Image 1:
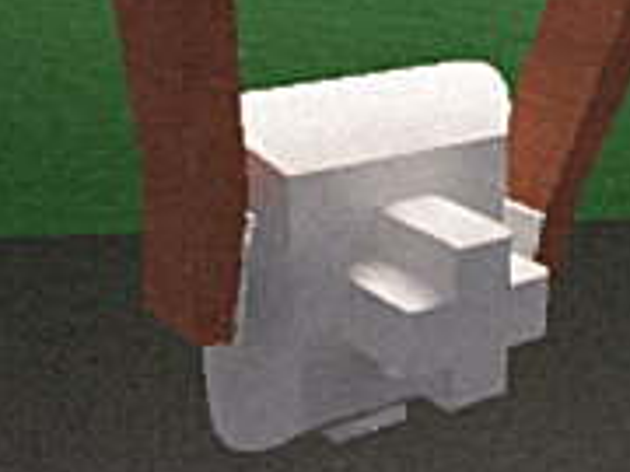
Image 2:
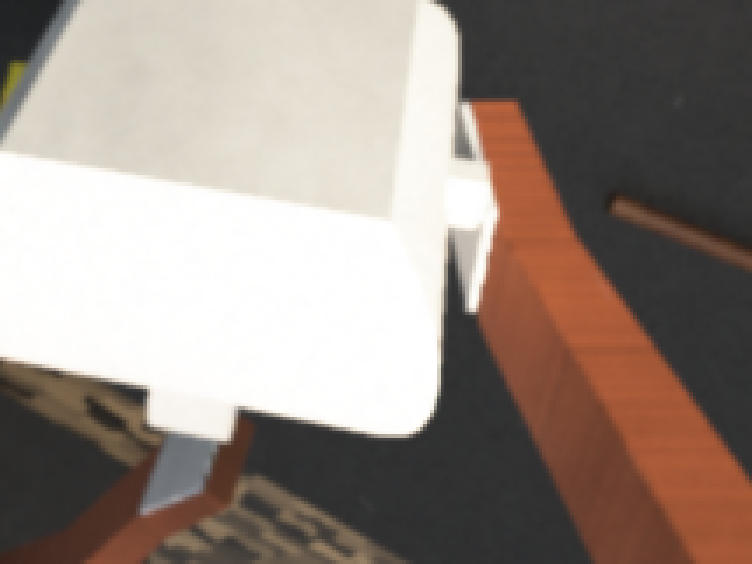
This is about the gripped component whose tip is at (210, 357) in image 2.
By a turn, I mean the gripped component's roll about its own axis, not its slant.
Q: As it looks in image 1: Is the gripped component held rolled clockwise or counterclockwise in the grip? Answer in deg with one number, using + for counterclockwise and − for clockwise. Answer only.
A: 12
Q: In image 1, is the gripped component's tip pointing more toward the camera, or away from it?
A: toward
